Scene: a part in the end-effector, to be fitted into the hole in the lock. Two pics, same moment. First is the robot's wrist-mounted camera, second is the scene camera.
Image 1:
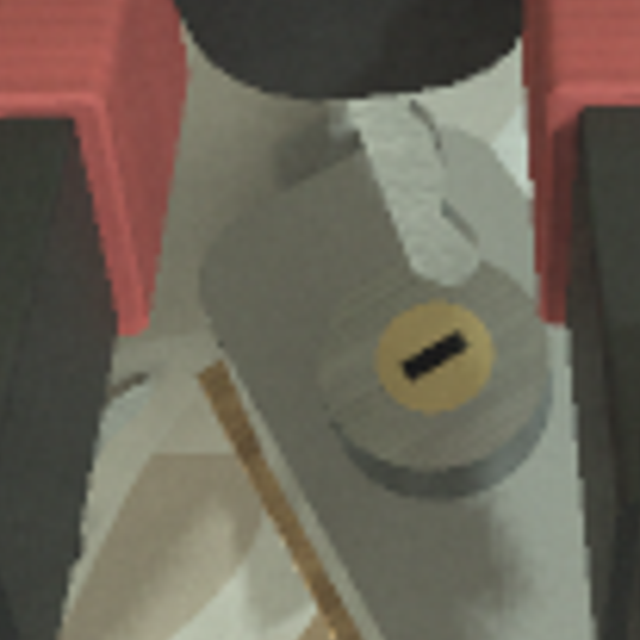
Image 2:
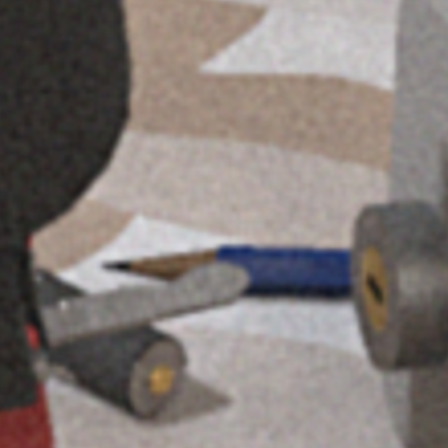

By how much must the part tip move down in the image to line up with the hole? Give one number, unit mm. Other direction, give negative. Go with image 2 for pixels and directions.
3.5
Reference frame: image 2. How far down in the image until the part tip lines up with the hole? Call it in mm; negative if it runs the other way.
3.5
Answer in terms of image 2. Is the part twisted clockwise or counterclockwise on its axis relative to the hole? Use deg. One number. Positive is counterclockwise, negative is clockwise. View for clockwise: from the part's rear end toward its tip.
-30
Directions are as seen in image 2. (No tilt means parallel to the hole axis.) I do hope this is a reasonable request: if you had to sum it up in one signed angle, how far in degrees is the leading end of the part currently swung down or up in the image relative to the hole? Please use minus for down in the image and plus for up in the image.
+7°
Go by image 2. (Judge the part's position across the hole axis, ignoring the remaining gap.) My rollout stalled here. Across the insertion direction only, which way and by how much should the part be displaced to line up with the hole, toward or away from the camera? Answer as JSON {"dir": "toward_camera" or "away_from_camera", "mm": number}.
{"dir": "toward_camera", "mm": 1.1}
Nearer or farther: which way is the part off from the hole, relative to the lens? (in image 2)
Farther
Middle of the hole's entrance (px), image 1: (434, 356)
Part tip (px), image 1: (453, 276)
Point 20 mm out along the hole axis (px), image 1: (418, 269)
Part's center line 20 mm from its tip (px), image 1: (414, 164)
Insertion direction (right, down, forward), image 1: [0.04, 0.62, 0.78]
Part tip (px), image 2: (246, 278)
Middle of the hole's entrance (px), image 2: (374, 288)
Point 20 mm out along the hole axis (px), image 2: (250, 301)
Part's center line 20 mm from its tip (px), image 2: (121, 306)
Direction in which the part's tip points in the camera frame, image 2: [0.94, -0.13, 0.31]
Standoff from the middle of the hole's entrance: 20.0 mm
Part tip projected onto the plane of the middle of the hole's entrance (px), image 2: (370, 265)
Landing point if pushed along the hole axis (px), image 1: (466, 362)
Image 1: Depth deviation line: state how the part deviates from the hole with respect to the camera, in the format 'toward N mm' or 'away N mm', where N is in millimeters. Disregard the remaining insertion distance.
toward 1.5 mm
